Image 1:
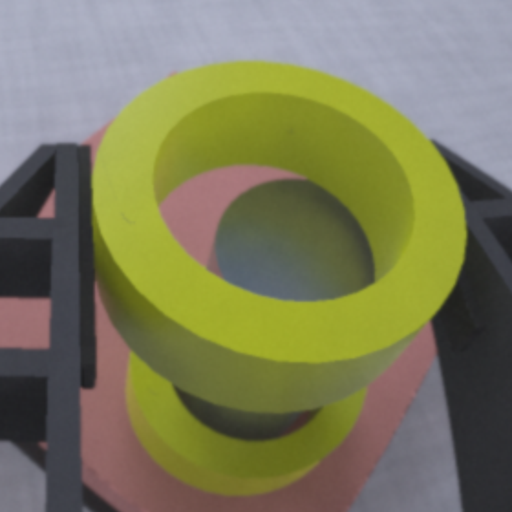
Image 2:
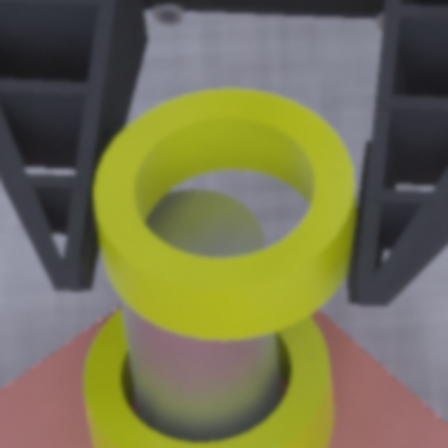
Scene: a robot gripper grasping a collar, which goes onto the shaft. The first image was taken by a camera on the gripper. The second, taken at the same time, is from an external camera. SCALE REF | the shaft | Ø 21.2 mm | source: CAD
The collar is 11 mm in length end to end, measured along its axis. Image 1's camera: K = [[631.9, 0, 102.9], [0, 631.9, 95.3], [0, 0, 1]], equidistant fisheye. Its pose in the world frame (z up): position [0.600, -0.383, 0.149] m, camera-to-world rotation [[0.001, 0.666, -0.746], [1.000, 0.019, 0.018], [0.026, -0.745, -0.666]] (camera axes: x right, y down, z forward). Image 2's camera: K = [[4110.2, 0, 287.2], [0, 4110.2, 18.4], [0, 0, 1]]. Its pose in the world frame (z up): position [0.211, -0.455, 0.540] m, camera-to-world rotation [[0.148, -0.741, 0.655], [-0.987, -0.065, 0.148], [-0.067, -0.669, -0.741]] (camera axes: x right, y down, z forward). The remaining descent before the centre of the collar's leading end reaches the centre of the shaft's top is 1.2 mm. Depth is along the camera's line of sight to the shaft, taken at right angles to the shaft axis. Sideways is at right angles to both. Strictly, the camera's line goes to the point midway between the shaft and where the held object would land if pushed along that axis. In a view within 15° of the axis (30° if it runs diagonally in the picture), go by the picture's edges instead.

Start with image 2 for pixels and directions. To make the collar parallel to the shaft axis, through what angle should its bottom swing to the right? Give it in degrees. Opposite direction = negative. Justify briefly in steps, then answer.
Bottom at (229, 239)
10 mm back along its center line: (225, 193)
If it were straight, that would be at (224, 193)
The difference has a component of 1.0 px to the right
At about 7.25 px/mm, that's 1.0 / 7.25 = 0.1 mm
Its back end leans asin(0.1 / 10) = 1° that way, so its bottom points to the left
Answer: 1
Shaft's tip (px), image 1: (309, 250)
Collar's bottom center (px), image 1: (263, 253)
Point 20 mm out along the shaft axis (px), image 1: (366, 119)
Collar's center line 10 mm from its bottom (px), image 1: (284, 193)
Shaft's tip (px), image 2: (189, 247)
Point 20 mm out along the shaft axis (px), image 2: (176, 155)
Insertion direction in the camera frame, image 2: [0.07, 0.67, 0.74]
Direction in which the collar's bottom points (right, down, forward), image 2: [0.05, 0.67, 0.74]
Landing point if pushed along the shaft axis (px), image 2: (230, 244)
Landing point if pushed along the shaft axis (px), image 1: (260, 259)
